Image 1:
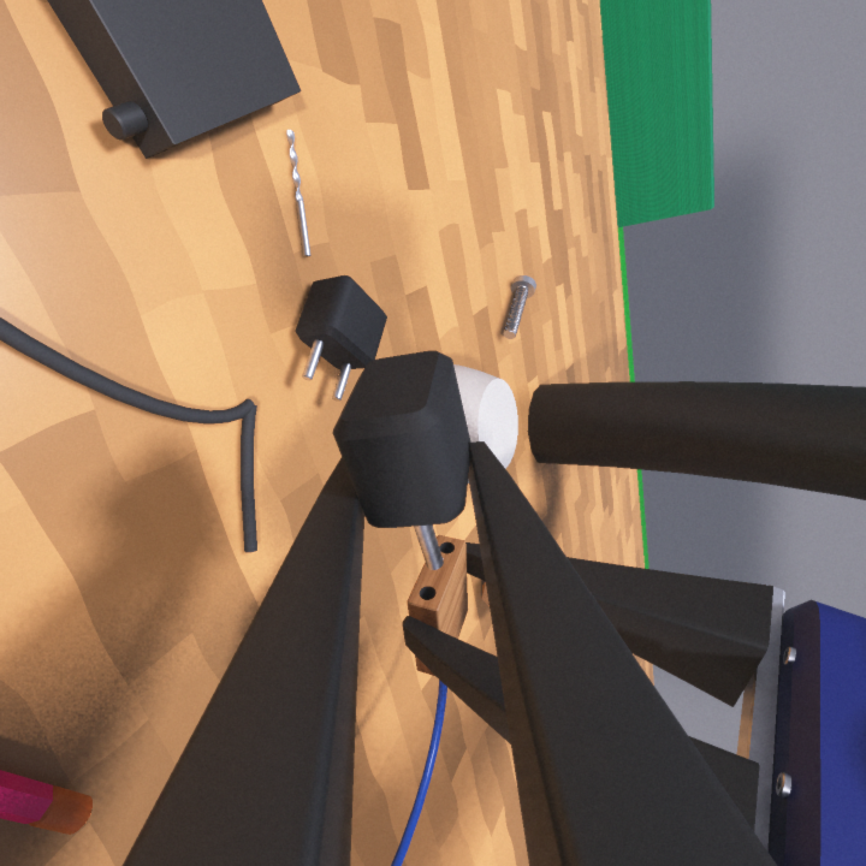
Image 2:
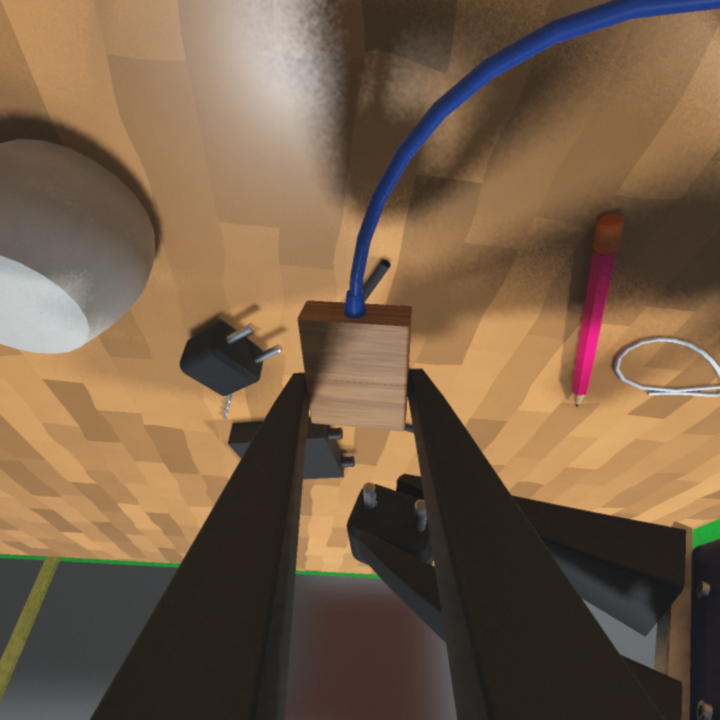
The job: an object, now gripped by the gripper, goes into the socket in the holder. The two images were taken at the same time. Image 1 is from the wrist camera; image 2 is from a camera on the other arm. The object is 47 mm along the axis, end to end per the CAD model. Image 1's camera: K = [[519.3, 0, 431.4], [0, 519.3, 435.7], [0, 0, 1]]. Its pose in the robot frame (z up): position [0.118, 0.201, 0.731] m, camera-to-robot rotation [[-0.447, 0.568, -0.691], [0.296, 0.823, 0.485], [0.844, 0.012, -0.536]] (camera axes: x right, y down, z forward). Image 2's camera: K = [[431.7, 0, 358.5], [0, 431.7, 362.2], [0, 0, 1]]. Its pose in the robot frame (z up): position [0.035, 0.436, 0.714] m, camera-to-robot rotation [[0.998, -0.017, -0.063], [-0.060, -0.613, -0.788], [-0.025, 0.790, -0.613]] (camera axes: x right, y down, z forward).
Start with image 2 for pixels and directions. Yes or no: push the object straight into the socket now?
No. Tilt the object's rear end 9° to the near side, pivoting on its tip. Twist it 13° clockwise, as seen from its rear end. Move the object 11 mm left and 8 mm to the far side. Then guide it straight in.
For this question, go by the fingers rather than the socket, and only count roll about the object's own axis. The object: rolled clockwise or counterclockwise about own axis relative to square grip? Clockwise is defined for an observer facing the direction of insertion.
Clockwise
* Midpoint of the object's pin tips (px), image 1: (439, 537)
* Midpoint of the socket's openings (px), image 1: (437, 569)
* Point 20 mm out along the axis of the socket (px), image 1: (433, 525)
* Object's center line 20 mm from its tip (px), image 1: (422, 479)
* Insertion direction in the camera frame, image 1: [0.06, 0.81, 0.59]
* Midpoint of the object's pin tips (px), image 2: (394, 496)
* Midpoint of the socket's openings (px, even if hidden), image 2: (359, 416)
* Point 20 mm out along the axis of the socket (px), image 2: (361, 458)
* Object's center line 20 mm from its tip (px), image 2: (394, 520)
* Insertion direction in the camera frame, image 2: [-0.03, -0.79, -0.61]
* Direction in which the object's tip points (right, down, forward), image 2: [-0.06, -0.68, -0.73]
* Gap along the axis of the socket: 30 mm
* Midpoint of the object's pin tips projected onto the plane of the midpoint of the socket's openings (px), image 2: (396, 435)
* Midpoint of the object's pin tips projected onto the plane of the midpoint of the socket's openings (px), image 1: (445, 606)
